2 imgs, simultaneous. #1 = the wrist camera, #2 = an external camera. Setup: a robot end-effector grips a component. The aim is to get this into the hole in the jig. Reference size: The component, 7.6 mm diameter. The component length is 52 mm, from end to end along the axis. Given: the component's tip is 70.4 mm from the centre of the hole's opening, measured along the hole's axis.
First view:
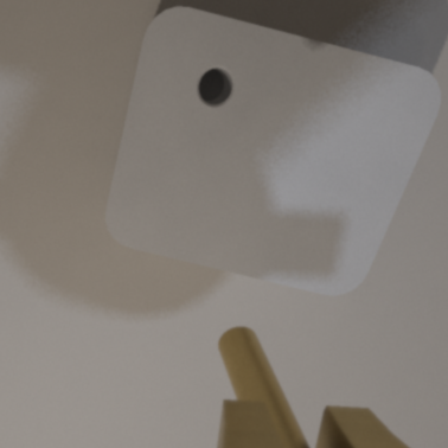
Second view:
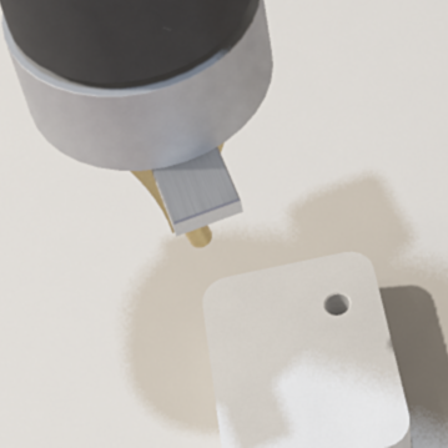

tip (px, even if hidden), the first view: (236, 340)
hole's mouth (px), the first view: (215, 86)
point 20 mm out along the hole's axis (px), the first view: (223, 88)
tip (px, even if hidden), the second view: (201, 238)
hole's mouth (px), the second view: (337, 303)
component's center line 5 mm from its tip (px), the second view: (197, 231)
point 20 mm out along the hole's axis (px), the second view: (333, 273)
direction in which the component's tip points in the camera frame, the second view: [0.09, 0.58, 0.81]
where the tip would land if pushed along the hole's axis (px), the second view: (228, 352)
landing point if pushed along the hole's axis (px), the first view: (206, 243)
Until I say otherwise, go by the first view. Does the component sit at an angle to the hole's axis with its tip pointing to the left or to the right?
left
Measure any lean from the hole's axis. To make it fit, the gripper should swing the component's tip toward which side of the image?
Right
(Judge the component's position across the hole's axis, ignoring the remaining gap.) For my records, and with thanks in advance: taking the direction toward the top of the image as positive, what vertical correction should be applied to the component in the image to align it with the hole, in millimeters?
+42.6 mm
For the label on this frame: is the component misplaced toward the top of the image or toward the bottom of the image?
Bottom
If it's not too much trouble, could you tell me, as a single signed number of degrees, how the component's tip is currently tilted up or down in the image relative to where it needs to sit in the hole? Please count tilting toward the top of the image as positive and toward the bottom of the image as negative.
+9°
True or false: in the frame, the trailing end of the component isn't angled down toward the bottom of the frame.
False
